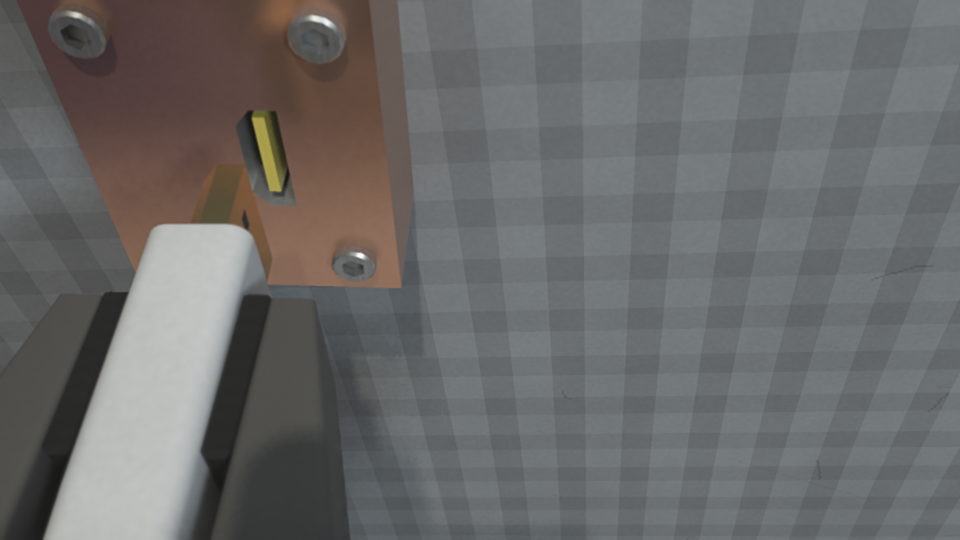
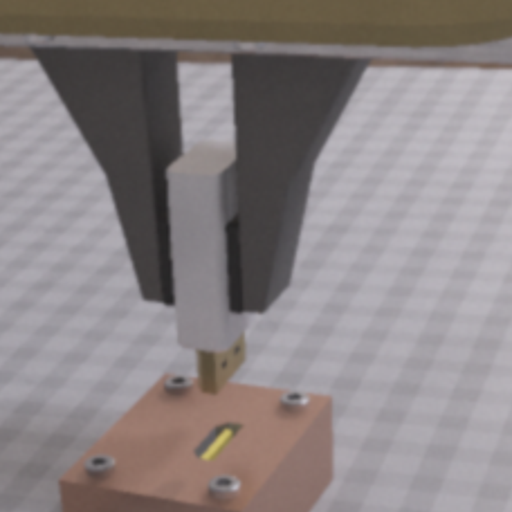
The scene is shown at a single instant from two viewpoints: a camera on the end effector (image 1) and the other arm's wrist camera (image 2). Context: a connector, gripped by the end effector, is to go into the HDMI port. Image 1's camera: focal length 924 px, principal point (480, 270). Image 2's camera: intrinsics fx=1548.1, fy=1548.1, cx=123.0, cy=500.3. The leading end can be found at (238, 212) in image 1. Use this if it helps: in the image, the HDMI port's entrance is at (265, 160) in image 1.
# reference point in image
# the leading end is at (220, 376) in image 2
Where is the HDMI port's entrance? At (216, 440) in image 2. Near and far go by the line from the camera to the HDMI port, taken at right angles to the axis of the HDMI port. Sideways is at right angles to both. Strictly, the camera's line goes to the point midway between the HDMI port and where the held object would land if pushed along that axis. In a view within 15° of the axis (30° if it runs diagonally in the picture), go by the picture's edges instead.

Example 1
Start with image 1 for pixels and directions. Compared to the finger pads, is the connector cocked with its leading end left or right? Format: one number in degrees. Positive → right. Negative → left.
-1
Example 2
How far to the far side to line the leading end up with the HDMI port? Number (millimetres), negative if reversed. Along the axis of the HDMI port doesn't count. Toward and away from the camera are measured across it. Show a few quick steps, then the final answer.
Image 1: leading end at (238, 212), HDMI port at (265, 160)
Image 2: leading end at (220, 376), HDMI port at (216, 440)
Let g be the gap along the axis, d the offset away from image 1's camera, and s the offset to the right in image 1
s ≈ -1.2 mm
In image 1 it looks 5.9 mm out along the axis: 0.7 g + 0.71 d + 0.01 s = 5.9
In image 2 it looks 11.3 mm out along the axis: 0.88 g - 0.32 d - 0.35 s = 11.3
Solving: g = 11.3 mm, d = -2.8 mm
=> 2.8
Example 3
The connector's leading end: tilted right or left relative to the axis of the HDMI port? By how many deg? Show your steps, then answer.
Leading end at (238, 212)
30 mm back along its center line: (166, 474)
If it were straight, that would be at (158, 471)
The difference has a component of 8.1 px right
At about 12.64 px/mm, that's 8.1 / 12.64 = 0.6 mm
Its tail end leans asin(0.6 / 30) = 1° that way, so its leading end points left
=> left, 1°
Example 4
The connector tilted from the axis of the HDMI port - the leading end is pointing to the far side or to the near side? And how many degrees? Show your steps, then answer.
If it were straight, the connector would be seen about 48° from end-on
It's seen about 48° from end-on
Its tail end leans 48 - 48 = 0°
=> 0°
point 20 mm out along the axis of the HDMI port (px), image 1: (225, 295)
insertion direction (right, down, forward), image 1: [0.04, -0.75, 0.66]
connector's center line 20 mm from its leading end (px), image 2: (215, 273)
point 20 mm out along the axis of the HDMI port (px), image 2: (210, 339)
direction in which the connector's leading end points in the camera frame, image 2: [0.08, 0.85, 0.52]
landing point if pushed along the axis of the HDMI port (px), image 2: (223, 432)
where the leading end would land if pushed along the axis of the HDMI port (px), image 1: (260, 139)
